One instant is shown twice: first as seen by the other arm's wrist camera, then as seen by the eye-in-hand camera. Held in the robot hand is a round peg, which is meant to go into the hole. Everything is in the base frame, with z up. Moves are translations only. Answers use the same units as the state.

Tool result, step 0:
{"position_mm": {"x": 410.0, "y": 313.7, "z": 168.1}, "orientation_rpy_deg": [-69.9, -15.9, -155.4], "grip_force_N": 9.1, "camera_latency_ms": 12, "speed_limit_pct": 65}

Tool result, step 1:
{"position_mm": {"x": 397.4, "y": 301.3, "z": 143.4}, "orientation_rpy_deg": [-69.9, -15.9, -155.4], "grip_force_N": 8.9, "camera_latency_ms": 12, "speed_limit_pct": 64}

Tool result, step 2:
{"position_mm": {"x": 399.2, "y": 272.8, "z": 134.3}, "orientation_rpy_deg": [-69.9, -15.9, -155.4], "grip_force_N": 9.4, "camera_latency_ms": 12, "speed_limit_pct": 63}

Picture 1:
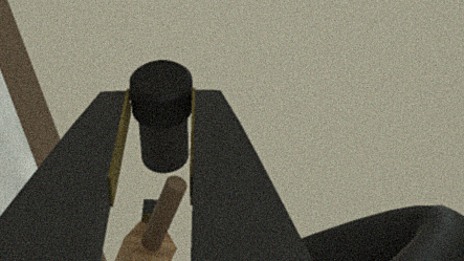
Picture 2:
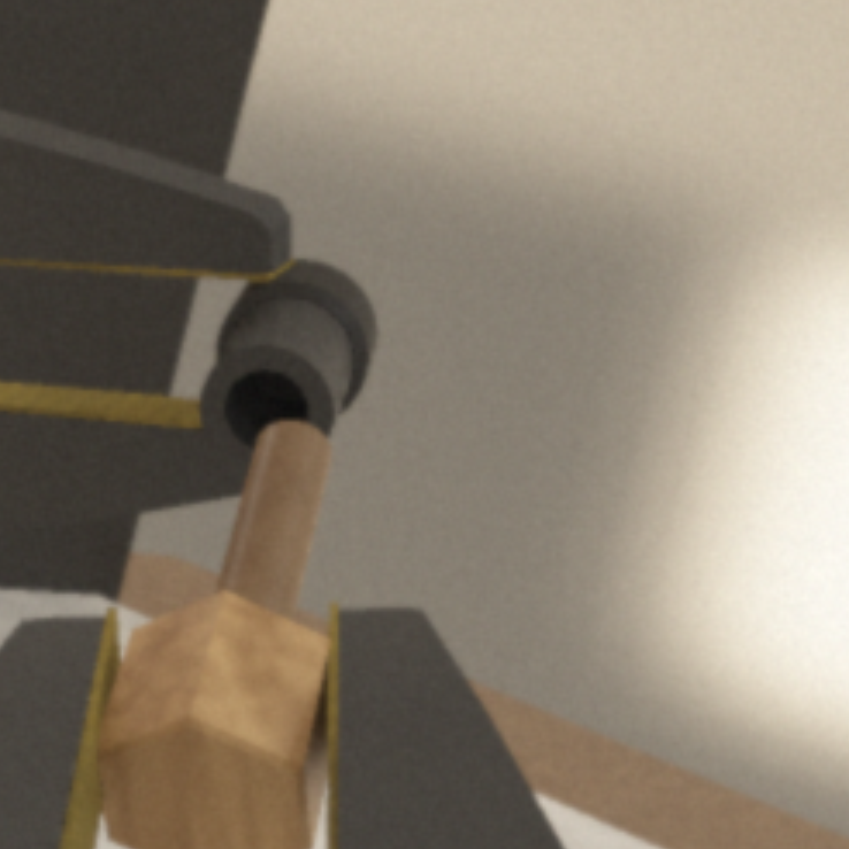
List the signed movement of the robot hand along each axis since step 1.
{"x": 1.8, "y": -28.5, "z": -9.1}
